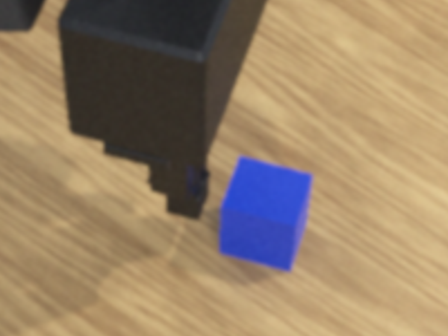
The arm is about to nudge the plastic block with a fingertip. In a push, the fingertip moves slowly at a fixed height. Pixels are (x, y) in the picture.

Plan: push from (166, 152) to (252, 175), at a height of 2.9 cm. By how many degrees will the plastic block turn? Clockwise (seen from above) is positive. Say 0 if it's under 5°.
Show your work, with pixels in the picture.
In the picture, it goes mostly right.
The center of mass is at (265, 214). Projected to the push's height, it's at (266, 200).
The push's line passes above the center of mass.
Pushing right, above the center of mass, turns it clockwise.
Answer: 12
